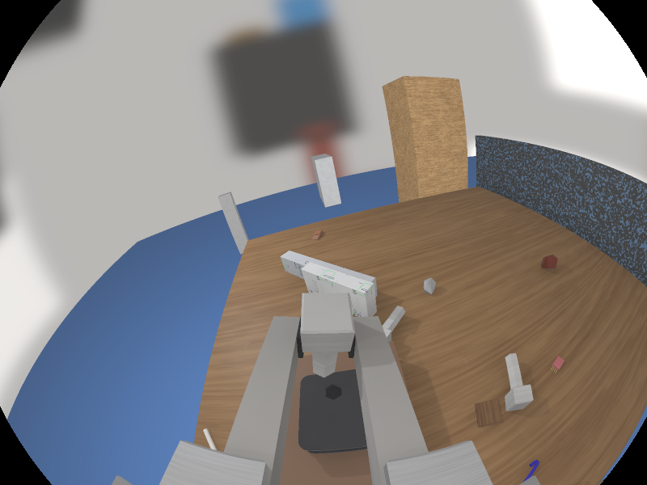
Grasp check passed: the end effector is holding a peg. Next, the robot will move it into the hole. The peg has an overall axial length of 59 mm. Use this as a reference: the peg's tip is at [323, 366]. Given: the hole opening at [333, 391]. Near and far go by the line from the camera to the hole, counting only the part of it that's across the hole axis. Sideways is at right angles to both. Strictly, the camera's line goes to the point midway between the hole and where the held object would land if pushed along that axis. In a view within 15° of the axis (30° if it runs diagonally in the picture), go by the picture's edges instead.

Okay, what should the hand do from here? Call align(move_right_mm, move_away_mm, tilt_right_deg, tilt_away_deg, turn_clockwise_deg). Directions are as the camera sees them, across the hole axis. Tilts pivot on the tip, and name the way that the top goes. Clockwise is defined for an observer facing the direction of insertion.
align(-1.2, 6.5, -10, 12, 0)
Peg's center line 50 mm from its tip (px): [326, 323]
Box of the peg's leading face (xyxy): [312, 356, 334, 377]
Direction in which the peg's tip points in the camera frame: [-0.03, 0.80, 0.60]
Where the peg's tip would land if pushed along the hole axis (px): [337, 397]
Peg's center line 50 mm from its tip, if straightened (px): [300, 313]
